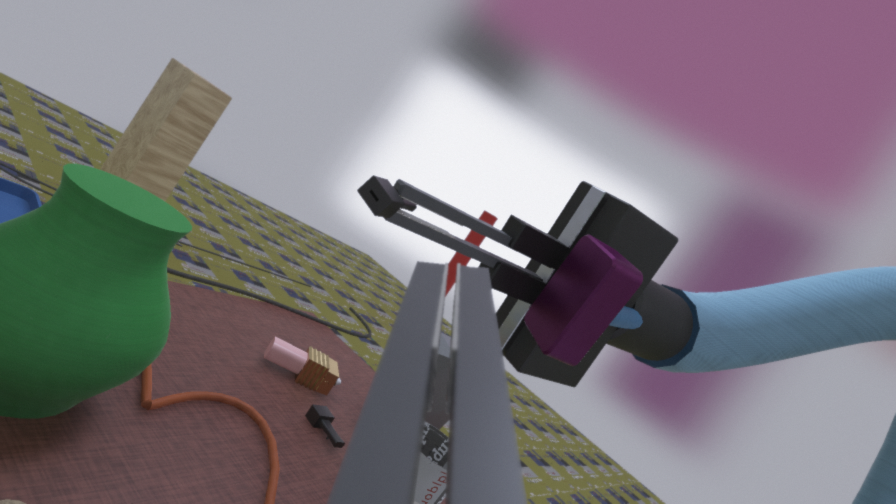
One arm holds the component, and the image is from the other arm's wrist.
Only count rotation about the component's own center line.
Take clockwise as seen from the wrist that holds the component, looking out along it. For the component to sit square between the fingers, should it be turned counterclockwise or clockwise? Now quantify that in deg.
Clockwise, 20°
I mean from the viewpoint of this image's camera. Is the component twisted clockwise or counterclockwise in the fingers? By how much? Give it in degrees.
Clockwise, 20°
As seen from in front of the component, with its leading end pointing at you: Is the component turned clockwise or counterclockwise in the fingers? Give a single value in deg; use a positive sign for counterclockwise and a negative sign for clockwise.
-20
